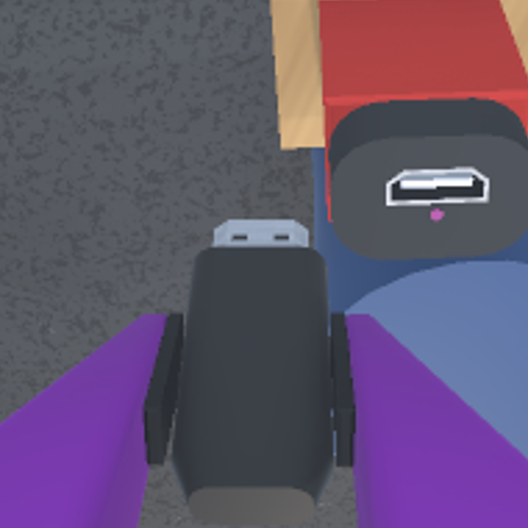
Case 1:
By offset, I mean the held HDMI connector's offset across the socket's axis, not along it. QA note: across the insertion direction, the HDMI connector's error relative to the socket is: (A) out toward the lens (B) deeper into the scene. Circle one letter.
B
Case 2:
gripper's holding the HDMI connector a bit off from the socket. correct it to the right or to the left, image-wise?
to the right
